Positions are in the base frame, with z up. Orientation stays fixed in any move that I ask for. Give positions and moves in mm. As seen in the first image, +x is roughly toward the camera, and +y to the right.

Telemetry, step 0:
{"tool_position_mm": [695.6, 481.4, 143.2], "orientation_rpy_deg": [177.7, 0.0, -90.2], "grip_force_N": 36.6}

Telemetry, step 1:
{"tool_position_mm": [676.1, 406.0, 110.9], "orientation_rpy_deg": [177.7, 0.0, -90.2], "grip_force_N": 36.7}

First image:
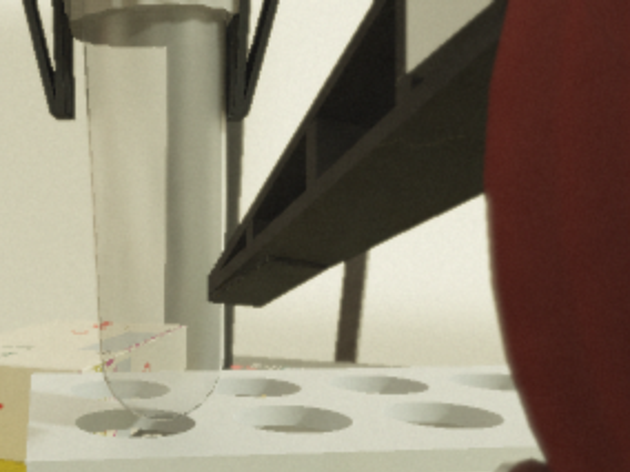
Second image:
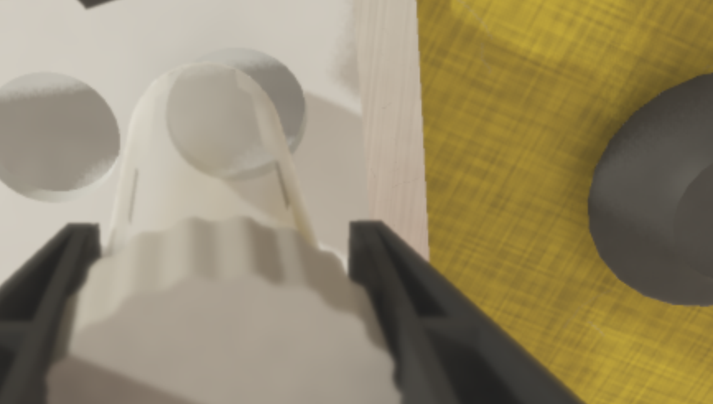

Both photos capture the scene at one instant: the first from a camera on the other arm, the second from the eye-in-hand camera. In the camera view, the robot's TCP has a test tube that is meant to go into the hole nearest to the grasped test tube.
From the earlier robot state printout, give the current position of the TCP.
[676.1, 406.0, 110.9]
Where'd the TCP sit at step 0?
[695.6, 481.4, 143.2]
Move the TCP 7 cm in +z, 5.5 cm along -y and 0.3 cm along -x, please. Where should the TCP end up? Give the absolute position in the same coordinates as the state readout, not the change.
[673.1, 351.0, 180.9]
